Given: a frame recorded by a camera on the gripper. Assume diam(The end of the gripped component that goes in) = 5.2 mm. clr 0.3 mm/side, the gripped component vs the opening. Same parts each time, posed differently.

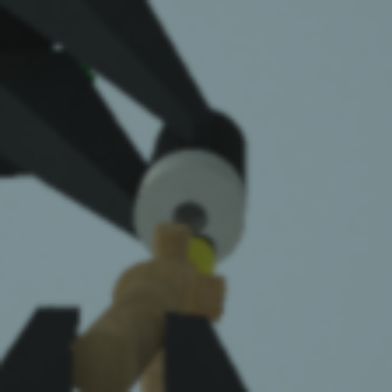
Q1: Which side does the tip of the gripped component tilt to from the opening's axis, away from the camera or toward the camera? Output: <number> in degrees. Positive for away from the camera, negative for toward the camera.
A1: 8
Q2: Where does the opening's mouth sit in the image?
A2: (189, 218)
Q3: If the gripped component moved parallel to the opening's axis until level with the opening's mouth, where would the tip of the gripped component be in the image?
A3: (202, 233)
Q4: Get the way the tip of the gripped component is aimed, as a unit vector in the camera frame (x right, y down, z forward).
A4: [0.27, -0.16, 0.95]

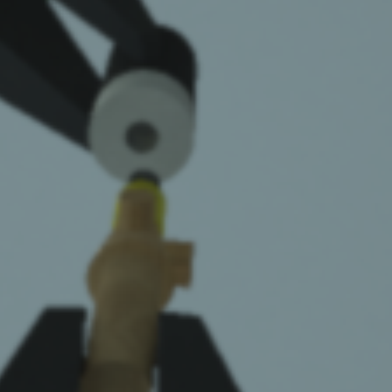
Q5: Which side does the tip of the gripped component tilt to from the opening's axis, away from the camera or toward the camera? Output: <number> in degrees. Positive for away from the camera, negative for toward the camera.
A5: 2
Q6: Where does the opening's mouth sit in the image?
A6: (141, 137)
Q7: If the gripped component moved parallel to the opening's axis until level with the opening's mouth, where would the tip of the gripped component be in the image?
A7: (149, 141)
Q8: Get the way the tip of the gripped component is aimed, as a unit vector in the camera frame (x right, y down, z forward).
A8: [0.11, -0.37, 0.92]

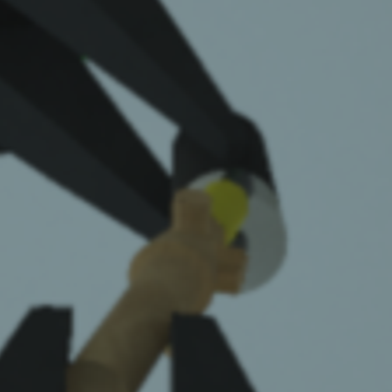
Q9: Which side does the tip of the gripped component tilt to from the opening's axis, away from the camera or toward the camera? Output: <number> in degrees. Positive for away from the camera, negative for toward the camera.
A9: 4
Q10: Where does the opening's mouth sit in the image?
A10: (230, 245)
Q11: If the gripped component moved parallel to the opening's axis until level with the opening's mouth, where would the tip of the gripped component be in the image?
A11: (236, 177)
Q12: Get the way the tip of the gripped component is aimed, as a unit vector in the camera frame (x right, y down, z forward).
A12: [0.37, -0.38, 0.85]

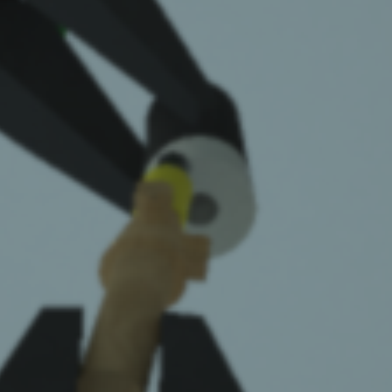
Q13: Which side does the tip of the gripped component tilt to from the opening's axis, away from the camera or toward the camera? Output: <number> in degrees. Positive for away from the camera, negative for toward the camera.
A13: -1
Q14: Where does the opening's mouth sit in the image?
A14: (199, 209)
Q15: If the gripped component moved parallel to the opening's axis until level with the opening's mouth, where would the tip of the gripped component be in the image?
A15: (173, 157)
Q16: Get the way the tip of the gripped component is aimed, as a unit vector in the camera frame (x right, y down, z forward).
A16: [0.19, -0.43, 0.88]

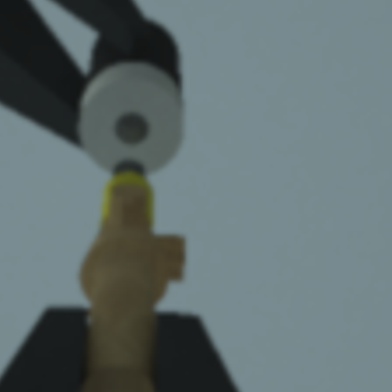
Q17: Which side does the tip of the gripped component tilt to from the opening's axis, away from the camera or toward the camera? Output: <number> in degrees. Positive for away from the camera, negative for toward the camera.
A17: 0
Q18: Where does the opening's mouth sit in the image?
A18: (131, 128)
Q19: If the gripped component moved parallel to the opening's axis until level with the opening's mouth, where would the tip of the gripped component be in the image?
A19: (131, 128)
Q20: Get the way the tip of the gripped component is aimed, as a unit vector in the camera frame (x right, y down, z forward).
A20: [0.06, -0.41, 0.91]

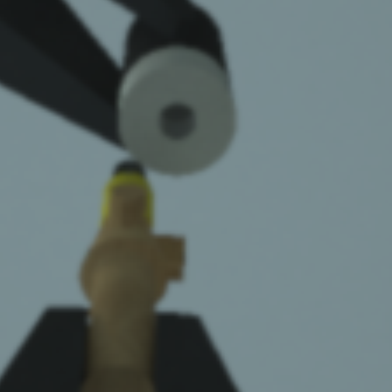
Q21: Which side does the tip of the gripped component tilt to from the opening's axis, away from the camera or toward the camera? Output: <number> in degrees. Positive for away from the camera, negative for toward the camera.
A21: 0
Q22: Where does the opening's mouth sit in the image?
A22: (177, 121)
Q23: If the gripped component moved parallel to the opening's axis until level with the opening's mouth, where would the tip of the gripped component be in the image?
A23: (129, 174)
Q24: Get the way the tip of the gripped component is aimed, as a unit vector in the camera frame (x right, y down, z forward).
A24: [0.06, -0.41, 0.91]

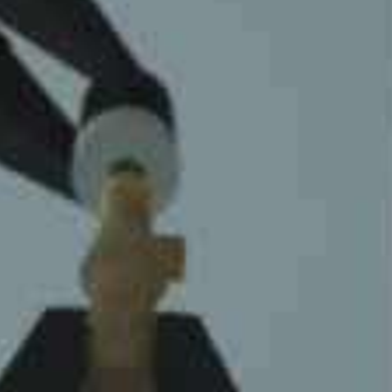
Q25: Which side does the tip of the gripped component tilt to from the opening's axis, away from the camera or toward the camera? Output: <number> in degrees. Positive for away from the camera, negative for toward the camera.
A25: -4
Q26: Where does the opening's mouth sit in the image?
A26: (126, 174)
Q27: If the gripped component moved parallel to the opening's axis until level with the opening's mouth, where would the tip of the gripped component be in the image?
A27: (129, 153)
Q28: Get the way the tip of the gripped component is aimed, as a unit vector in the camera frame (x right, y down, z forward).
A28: [0.06, -0.41, 0.91]

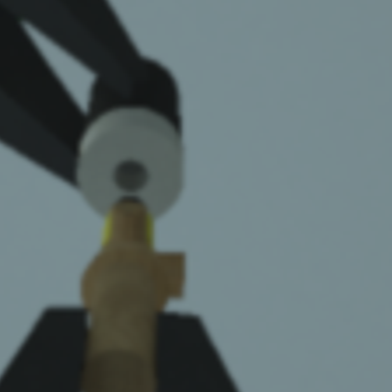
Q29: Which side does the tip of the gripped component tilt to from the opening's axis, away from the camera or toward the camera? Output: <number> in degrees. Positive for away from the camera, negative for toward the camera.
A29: 7
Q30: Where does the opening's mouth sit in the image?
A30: (130, 176)
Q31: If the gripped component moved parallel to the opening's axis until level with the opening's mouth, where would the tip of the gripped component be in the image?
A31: (131, 176)
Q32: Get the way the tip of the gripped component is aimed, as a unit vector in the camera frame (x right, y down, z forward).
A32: [0.07, -0.29, 0.96]
